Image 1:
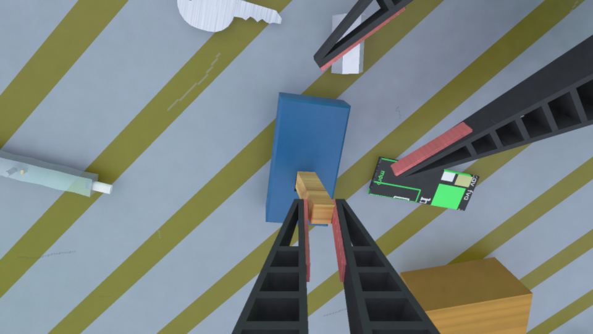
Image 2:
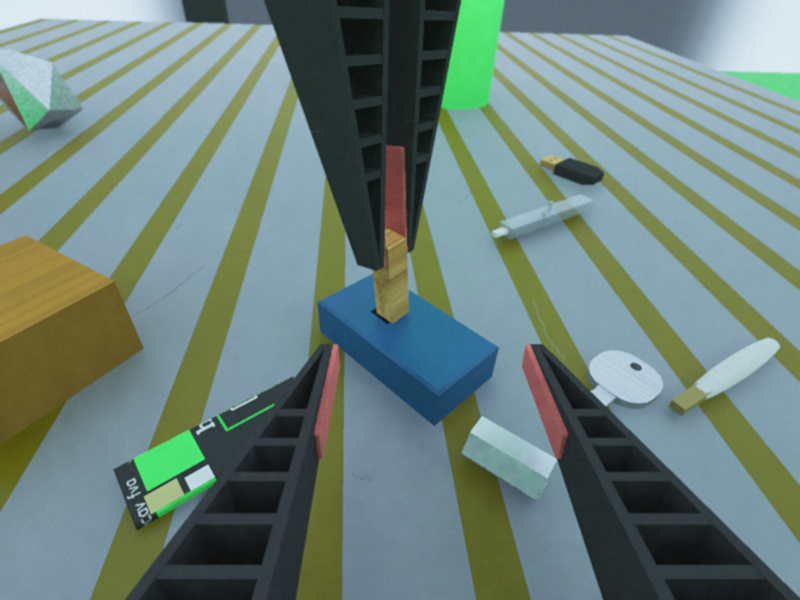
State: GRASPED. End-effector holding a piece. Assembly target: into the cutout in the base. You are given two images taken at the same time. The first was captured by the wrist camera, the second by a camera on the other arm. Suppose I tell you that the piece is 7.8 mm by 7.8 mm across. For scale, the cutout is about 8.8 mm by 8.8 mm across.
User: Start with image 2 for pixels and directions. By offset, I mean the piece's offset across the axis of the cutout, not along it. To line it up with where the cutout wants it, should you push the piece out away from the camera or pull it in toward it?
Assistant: Push out
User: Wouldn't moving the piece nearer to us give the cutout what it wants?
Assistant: No
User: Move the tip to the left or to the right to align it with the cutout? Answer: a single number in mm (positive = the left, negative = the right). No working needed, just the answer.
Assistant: 1.7
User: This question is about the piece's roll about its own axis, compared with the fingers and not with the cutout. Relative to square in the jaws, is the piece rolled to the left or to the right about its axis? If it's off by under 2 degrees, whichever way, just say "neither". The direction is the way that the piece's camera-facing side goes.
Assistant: left
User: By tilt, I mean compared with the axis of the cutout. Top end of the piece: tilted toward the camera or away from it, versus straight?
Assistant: Toward
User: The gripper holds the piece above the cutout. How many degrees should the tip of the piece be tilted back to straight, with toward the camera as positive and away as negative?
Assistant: +4°
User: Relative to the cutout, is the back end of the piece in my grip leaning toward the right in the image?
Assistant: No
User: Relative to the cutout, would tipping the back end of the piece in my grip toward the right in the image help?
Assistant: Yes
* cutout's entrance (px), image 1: (305,183)
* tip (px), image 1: (304,179)
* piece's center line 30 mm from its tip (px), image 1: (322,213)
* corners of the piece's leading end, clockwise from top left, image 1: (297,170), (314,171), (312,187), (295,187)
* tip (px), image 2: (392,313)
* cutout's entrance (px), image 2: (388,312)
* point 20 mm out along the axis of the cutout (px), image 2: (389,264)
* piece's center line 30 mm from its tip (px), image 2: (388,240)
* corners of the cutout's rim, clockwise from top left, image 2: (369,311), (388,300), (406,312), (387,324)
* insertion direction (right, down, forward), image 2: [-0.04, 0.78, 0.62]
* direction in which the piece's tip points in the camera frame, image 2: [0.04, 0.74, 0.67]
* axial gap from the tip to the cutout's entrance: 0.5 mm
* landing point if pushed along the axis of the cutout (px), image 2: (392,314)
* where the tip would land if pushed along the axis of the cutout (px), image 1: (304,179)
